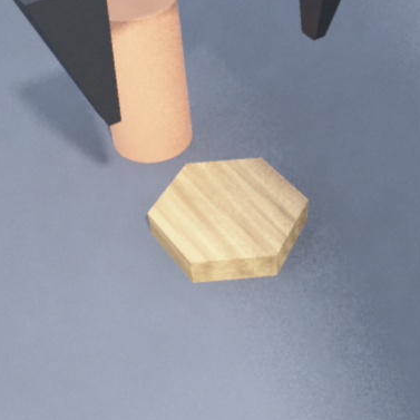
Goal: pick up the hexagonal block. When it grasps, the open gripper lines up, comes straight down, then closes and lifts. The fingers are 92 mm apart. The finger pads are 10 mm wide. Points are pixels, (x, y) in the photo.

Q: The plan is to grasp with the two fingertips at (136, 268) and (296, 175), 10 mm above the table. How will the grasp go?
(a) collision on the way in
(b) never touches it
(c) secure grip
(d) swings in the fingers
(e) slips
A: c
